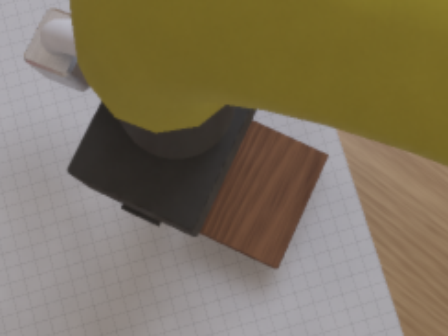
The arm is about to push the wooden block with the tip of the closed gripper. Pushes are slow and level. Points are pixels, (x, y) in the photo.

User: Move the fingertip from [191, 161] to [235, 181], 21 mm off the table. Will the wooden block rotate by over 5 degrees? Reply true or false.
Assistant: false
